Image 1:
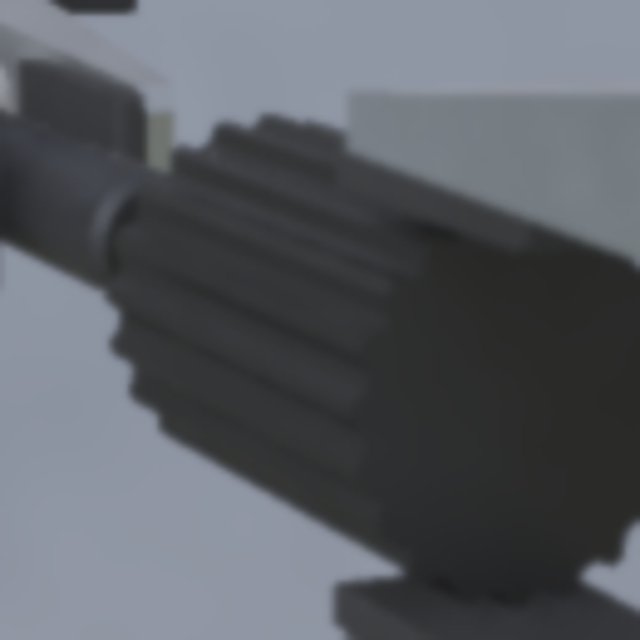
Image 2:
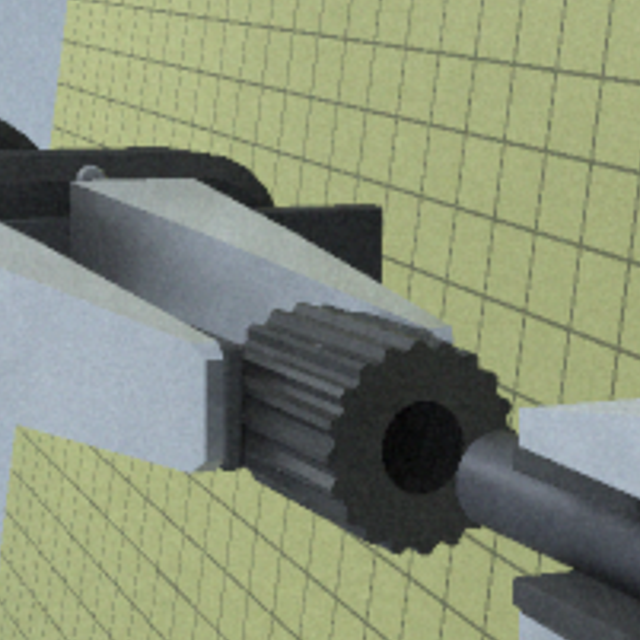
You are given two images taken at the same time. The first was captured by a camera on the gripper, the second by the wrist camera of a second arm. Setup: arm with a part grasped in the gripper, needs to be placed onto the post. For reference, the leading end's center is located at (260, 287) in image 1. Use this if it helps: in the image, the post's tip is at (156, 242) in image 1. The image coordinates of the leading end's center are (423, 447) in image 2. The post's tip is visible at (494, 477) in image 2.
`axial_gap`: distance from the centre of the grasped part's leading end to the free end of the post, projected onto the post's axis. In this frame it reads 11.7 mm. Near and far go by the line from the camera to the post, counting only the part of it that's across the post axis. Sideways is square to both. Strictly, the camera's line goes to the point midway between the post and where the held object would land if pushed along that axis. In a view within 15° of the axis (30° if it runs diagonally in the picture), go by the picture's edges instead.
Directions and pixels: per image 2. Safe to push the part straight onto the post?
Yes. It's lined up and straight, so push it straight on.
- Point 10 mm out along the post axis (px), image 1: (244, 281)
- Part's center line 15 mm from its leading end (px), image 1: (417, 356)
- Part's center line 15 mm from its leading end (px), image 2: (344, 414)
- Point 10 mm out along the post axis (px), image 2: (432, 451)
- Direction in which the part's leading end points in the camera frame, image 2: [0.34, 0.00, -0.94]
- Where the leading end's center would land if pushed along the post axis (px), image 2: (494, 477)
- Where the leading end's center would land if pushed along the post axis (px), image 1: (156, 242)
